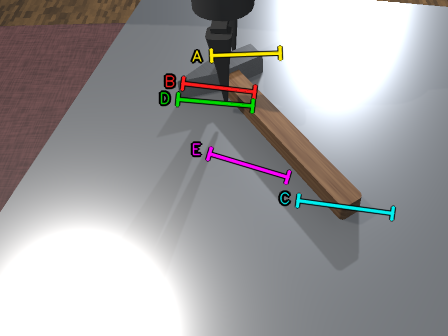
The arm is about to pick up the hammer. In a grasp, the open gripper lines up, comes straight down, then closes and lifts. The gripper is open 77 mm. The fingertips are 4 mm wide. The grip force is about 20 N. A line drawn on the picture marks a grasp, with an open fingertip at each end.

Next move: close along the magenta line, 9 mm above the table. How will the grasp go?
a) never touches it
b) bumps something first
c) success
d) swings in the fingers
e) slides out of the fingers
a
